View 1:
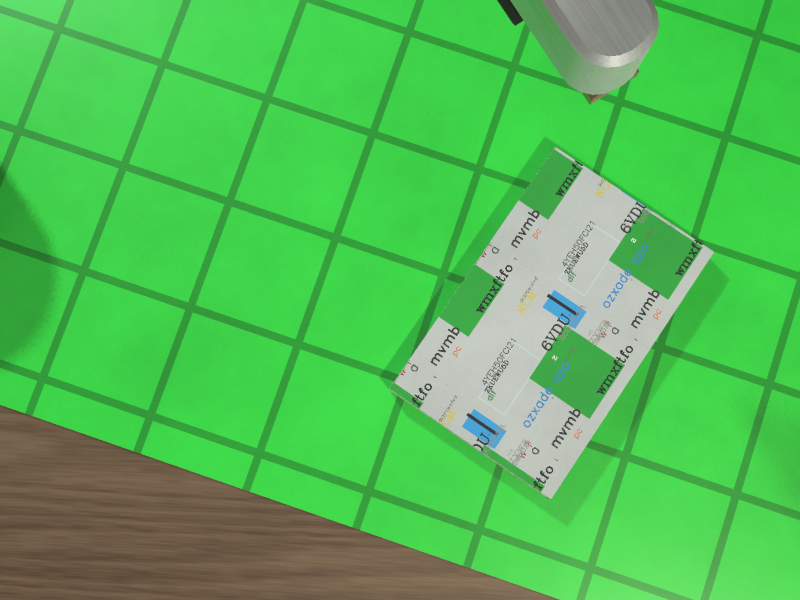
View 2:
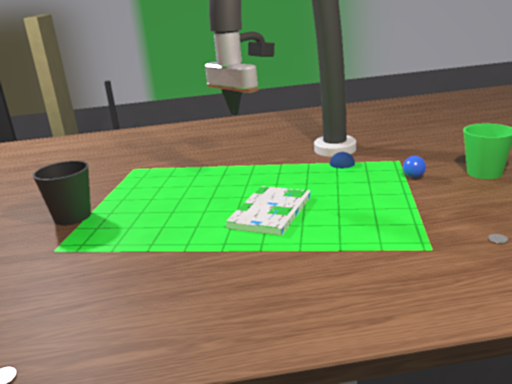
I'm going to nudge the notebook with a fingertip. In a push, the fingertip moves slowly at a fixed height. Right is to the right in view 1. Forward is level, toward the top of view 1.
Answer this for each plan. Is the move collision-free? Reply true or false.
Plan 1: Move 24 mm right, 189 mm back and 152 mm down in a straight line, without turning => false
